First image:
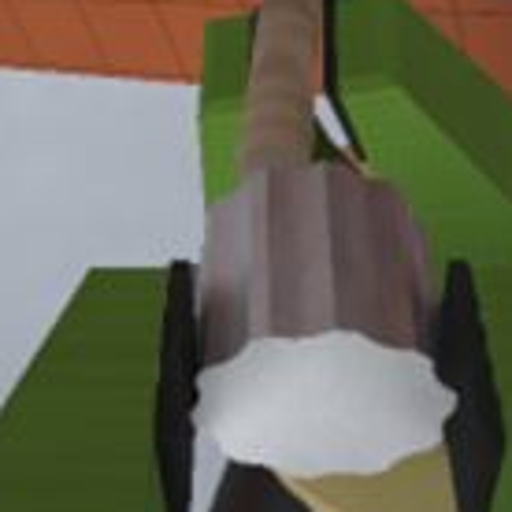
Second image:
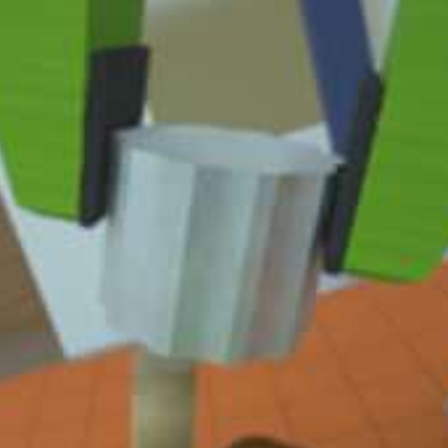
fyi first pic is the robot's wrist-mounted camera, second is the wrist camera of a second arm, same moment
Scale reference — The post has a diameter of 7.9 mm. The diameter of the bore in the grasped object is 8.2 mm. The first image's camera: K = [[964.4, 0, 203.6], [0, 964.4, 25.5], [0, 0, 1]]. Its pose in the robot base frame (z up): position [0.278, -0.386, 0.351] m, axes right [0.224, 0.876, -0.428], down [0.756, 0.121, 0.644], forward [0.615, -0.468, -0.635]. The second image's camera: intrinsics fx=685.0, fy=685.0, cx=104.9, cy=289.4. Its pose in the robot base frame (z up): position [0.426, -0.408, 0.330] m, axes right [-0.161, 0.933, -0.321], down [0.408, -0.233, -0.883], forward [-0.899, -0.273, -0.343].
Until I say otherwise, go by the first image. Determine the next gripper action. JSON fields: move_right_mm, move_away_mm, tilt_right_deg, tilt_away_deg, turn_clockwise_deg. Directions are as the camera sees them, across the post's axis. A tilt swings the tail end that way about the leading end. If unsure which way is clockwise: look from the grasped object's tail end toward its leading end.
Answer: {"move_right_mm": -4.6, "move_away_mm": -1.8, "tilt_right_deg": -5, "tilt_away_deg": 3, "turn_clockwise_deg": 0}
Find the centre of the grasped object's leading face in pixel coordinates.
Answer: [312, 240]
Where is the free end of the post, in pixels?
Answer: [273, 170]
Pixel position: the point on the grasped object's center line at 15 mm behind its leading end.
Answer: [319, 373]
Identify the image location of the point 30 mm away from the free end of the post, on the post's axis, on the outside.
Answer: [243, 445]
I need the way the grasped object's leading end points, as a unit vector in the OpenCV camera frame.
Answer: [0.05, -0.61, 0.79]
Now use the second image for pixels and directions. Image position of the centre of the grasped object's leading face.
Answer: [201, 314]
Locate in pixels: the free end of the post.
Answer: [164, 356]
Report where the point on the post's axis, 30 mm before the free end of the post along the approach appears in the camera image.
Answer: [170, 99]
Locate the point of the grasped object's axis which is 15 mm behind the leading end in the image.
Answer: [222, 181]
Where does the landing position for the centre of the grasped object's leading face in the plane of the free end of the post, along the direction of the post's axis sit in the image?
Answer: [198, 371]
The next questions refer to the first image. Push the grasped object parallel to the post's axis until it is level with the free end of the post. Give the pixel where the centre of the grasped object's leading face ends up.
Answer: [315, 185]
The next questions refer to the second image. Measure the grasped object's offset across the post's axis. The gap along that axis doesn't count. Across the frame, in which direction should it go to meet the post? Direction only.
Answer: left
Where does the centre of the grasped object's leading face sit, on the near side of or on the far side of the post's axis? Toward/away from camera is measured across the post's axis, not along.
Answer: near side
